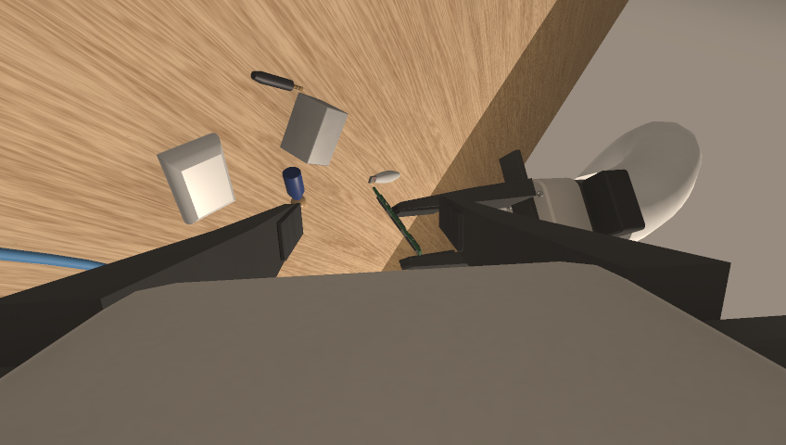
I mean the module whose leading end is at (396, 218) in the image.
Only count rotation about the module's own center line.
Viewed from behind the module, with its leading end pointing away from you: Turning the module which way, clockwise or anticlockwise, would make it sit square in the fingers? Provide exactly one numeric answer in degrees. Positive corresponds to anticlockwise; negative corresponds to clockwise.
+24
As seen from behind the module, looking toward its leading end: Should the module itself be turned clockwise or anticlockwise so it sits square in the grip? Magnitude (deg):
24° anticlockwise
